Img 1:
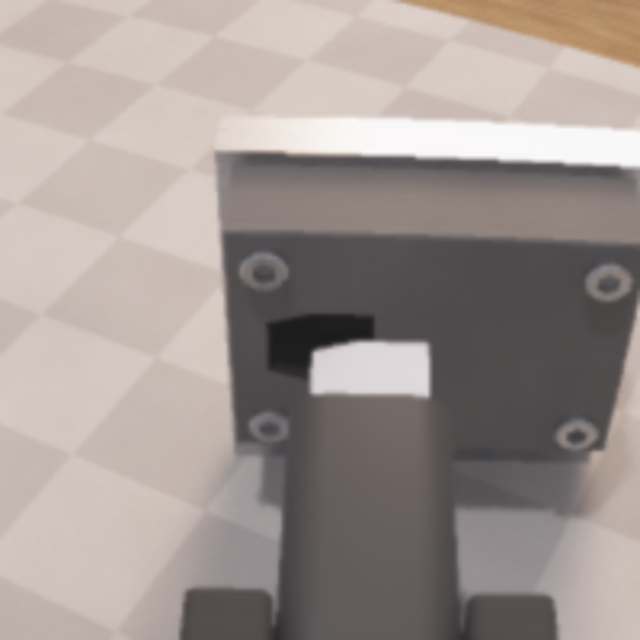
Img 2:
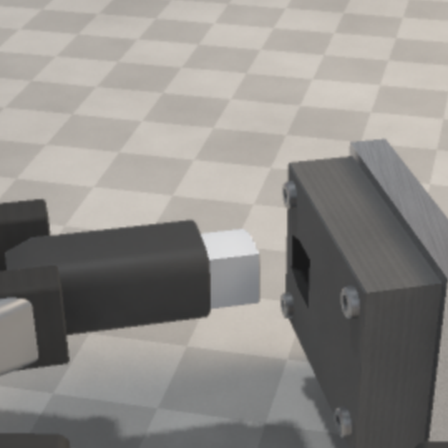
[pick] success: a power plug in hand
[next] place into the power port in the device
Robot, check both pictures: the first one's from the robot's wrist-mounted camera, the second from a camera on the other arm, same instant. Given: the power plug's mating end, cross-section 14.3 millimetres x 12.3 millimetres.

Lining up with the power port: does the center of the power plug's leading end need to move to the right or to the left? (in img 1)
left
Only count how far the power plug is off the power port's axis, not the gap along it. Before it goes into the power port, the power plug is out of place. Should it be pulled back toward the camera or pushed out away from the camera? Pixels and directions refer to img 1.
Pushed out
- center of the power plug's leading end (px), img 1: (369, 376)
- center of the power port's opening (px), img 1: (320, 348)
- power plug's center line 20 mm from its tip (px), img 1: (368, 494)
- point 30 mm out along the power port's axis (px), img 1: (312, 513)
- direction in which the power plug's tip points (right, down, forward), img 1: [-0.01, -0.75, 0.66]
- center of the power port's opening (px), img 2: (300, 267)
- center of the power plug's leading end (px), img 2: (252, 261)
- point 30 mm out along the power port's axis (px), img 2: (170, 283)
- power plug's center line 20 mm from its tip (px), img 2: (161, 272)
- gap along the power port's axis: 13 mm
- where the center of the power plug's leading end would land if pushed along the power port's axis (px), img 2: (309, 254)
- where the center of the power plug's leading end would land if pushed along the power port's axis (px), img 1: (369, 310)
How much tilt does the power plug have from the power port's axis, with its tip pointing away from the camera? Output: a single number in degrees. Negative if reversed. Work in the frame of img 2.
0
